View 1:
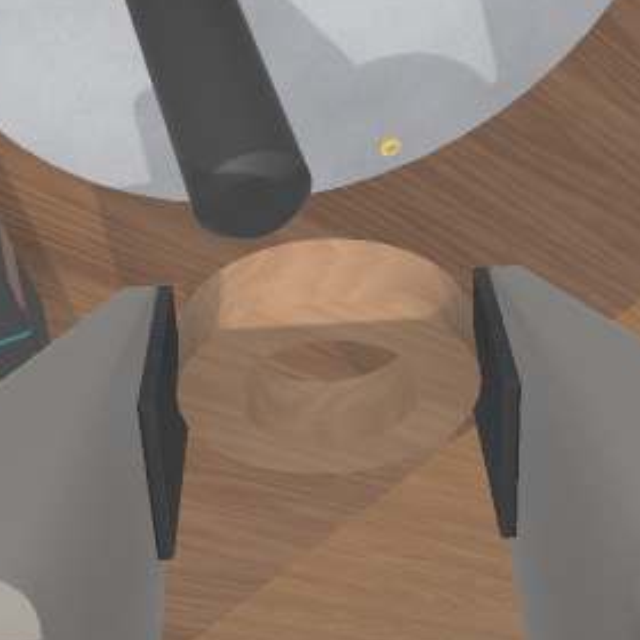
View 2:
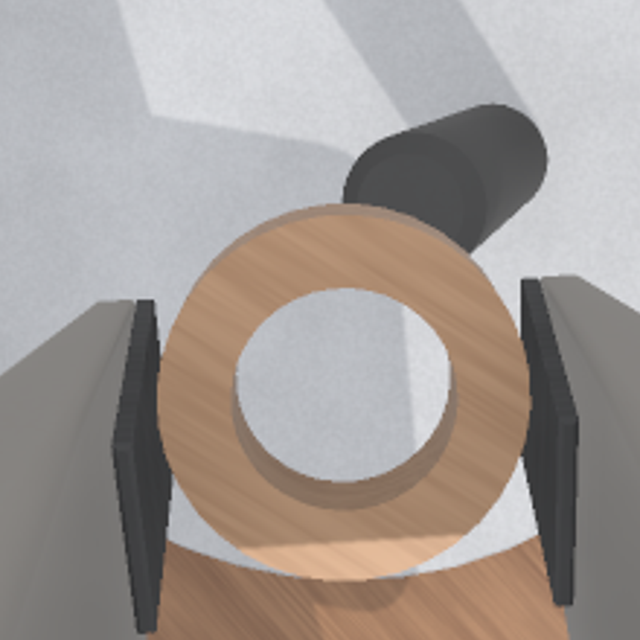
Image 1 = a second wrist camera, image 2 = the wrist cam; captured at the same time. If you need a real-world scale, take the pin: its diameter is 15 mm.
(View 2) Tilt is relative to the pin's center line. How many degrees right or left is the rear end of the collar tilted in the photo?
15° right.
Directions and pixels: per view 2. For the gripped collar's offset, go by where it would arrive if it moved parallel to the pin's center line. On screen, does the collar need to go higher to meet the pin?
Yes
